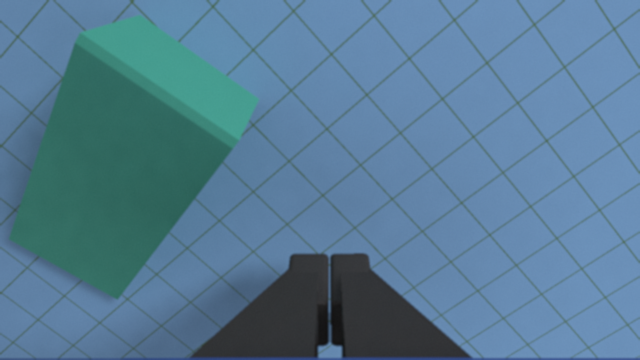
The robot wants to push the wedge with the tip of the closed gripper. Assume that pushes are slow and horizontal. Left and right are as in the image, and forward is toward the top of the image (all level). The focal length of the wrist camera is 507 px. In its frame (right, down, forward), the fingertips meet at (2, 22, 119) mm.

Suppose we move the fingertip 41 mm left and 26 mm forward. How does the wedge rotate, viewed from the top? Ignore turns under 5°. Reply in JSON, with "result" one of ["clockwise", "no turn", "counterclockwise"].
{"result": "no turn"}

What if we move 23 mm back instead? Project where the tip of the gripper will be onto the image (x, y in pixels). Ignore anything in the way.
(328, 348)
